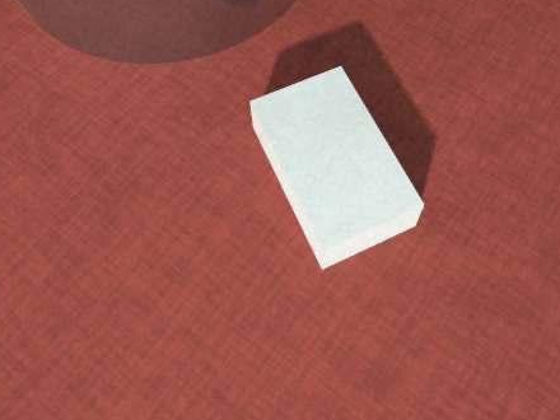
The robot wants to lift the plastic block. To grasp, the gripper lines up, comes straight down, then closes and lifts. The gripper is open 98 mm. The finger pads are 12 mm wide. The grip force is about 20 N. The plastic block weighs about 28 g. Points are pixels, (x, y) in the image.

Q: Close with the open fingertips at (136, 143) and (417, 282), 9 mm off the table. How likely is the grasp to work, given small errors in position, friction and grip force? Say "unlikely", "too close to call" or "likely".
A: unlikely
